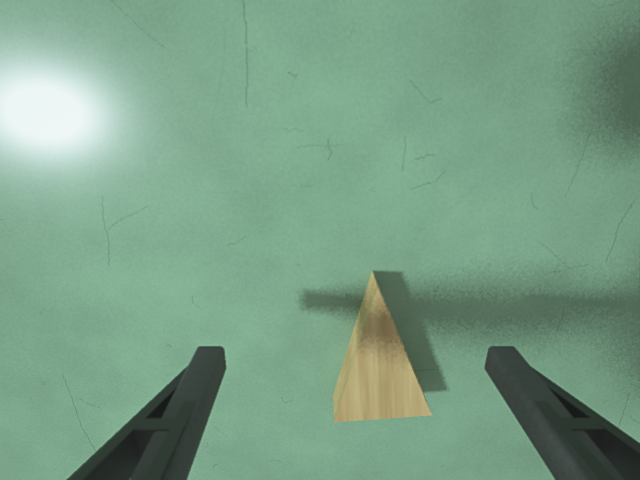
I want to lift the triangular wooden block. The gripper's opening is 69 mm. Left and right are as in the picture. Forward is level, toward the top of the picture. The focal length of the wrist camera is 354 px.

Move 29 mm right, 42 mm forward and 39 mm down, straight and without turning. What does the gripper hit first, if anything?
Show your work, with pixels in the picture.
Path of the gripper's tip: [355, 357] to [436, 175]
Height above the table: 32 mm to -7 mm
After 53 mm, a finger hits the table at [557, 191].
Answer: The table
